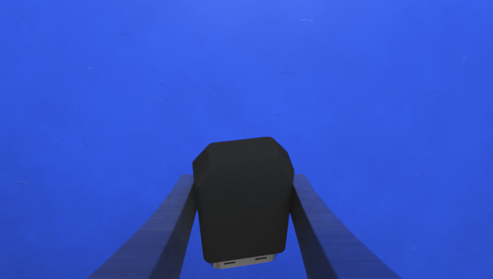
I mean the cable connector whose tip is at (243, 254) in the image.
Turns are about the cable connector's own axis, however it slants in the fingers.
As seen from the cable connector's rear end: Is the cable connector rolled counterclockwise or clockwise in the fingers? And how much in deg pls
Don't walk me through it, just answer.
counterclockwise, 9°

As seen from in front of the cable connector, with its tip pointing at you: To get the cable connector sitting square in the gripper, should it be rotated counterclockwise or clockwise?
counterclockwise

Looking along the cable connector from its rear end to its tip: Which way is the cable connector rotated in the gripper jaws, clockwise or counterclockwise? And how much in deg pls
counterclockwise, 9°

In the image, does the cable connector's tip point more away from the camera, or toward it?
away
